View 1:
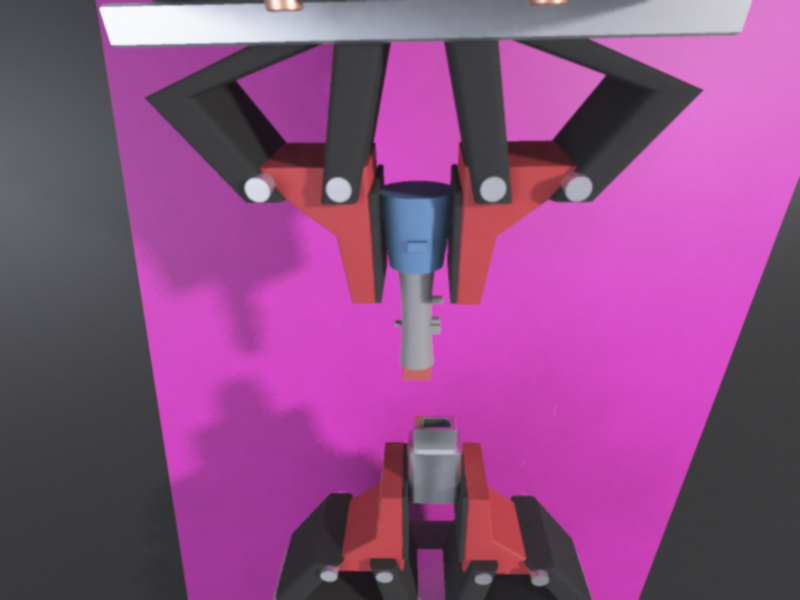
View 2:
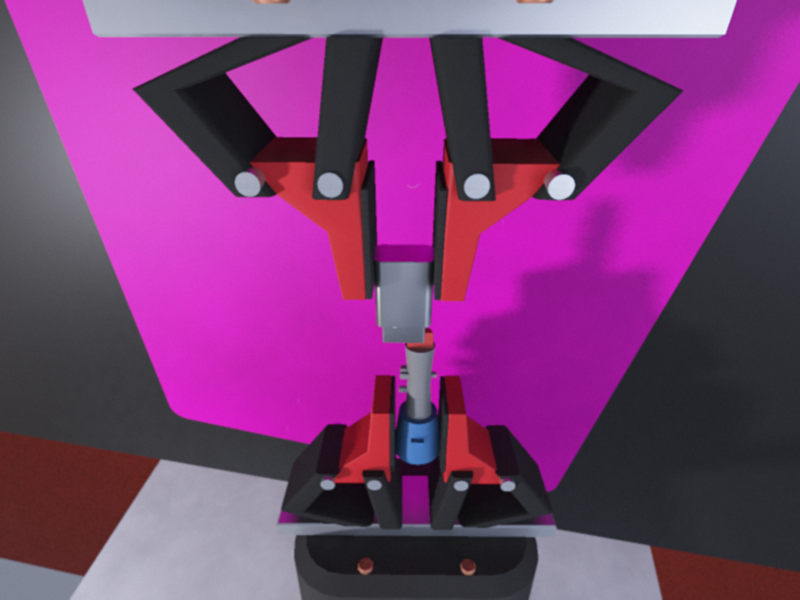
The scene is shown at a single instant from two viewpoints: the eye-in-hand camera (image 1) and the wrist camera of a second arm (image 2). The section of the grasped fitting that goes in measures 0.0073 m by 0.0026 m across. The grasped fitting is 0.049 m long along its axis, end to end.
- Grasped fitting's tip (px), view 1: (416, 377)
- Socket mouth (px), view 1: (435, 422)
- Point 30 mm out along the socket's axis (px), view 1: (437, 316)
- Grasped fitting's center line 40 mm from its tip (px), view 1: (416, 230)
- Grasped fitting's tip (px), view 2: (420, 330)
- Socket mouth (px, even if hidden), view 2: (403, 336)
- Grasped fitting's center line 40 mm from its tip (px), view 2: (417, 427)
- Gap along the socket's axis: 6 mm
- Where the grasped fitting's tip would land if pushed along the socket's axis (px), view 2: (421, 313)
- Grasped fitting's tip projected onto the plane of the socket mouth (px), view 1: (416, 394)
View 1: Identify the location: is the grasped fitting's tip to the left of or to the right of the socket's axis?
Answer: Left
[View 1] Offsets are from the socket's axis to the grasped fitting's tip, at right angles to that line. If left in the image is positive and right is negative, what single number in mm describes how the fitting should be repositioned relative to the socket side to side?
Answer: -5 mm
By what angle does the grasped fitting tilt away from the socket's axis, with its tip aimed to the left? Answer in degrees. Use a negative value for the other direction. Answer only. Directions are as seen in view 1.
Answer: 0
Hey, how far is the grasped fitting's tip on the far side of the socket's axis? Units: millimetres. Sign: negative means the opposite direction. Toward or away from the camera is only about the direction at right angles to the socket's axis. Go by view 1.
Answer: 10
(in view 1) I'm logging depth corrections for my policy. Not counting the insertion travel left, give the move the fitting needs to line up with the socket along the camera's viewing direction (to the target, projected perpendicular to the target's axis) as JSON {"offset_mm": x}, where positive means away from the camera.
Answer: {"offset_mm": -10}
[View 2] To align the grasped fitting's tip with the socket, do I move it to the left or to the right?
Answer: Left
